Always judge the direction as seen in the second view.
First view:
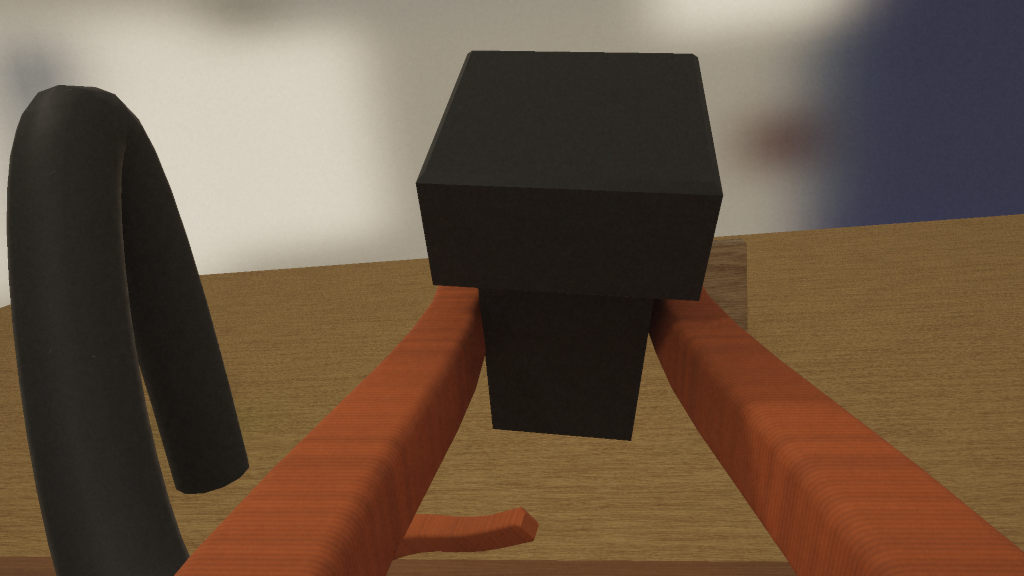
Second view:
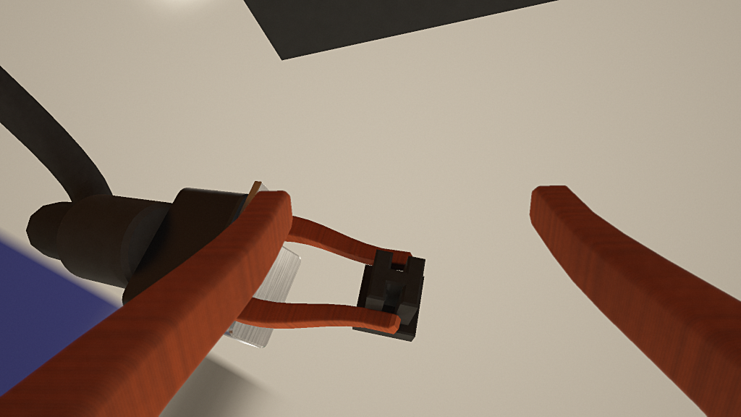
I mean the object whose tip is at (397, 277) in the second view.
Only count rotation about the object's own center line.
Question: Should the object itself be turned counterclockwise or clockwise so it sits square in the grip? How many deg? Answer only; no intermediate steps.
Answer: Clockwise, 6 deg
